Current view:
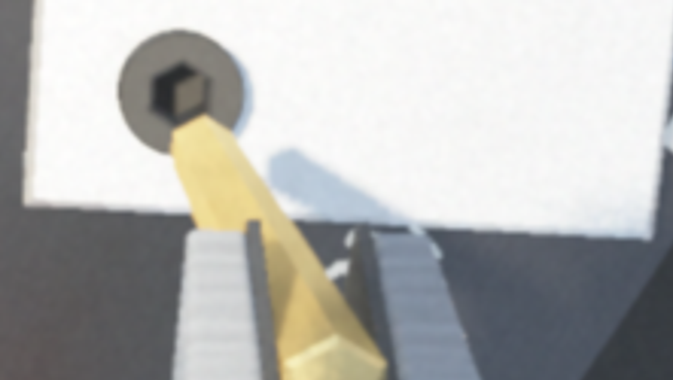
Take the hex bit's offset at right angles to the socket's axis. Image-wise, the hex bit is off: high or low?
Low
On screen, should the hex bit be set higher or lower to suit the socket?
higher
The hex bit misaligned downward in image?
Yes
